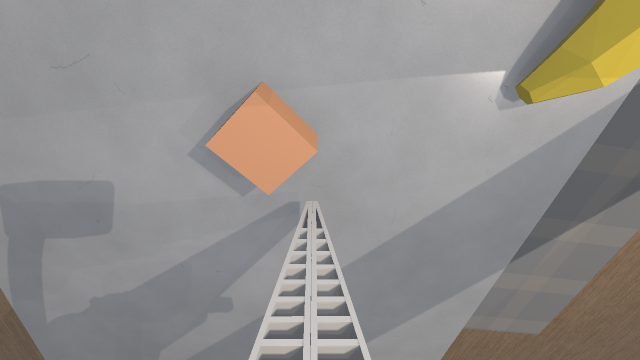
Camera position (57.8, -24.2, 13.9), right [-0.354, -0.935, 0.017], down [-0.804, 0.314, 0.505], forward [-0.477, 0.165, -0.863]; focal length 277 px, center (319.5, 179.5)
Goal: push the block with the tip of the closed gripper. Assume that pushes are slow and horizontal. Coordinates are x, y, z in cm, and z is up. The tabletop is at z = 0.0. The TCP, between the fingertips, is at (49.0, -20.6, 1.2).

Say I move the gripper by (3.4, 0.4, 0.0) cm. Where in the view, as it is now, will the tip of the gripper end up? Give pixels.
(279, 164)

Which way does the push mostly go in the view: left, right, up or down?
up

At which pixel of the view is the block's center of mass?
(265, 139)

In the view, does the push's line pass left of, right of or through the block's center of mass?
Through it

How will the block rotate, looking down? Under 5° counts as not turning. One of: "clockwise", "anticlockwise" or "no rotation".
no rotation

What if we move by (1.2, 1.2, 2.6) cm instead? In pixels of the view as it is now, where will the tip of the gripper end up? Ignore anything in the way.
(278, 235)

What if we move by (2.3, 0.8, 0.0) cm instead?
(281, 184)

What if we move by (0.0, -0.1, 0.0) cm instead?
(313, 212)

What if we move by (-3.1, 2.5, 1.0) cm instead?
(291, 273)

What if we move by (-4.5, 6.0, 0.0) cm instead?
(254, 287)
